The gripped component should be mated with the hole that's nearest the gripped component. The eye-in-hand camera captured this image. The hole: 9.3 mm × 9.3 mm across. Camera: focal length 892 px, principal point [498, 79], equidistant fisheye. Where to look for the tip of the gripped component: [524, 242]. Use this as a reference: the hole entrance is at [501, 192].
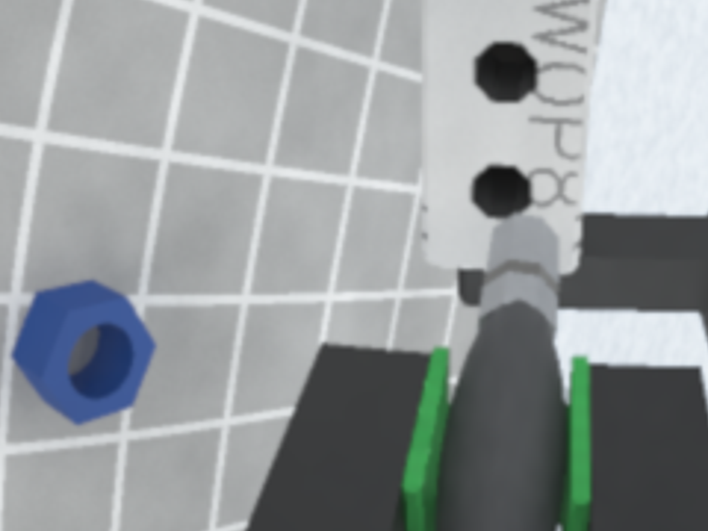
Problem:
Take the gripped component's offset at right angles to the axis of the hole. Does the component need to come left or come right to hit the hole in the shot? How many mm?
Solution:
Left, 4.1 mm
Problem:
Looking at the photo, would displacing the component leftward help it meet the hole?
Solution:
Yes
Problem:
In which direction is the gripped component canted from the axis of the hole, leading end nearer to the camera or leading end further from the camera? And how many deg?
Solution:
0.0 deg
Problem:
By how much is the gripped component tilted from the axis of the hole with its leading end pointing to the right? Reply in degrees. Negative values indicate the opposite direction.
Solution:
0.0
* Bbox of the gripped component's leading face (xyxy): [491, 214, 556, 270]
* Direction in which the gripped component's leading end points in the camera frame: [0.07, -0.33, 0.94]
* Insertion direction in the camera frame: [0.07, -0.33, 0.94]
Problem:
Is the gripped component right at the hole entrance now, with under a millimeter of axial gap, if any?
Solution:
No
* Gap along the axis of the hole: 15.3 mm
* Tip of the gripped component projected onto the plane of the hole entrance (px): [529, 192]
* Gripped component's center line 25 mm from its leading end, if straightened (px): [513, 353]
